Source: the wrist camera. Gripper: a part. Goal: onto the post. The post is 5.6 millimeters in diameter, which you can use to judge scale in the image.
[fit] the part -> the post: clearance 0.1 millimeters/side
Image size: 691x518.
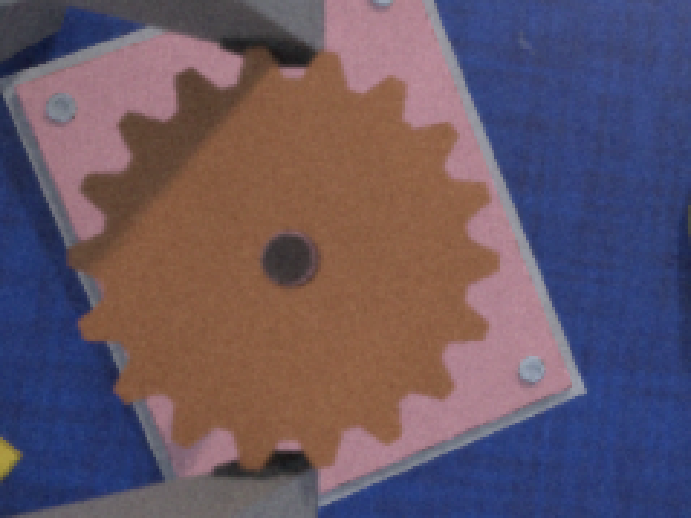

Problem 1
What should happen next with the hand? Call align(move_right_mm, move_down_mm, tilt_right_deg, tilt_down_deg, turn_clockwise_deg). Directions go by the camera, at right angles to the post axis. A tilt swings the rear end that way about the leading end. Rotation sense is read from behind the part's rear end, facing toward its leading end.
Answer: align(0.0, 0.0, 0, -1, 0)
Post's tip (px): (288, 258)
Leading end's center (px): (288, 258)
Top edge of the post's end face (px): (288, 233)
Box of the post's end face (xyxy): [262, 233, 314, 283]
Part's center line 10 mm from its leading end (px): (290, 259)
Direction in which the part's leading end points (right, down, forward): [-0.20, -0.02, 0.98]

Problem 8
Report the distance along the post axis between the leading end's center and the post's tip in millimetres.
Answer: Hard to tell from nearly end-on: roughly 0 to 6 mm. A look from the side would settle it.
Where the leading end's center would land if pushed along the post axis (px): (288, 258)
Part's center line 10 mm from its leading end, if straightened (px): (290, 258)
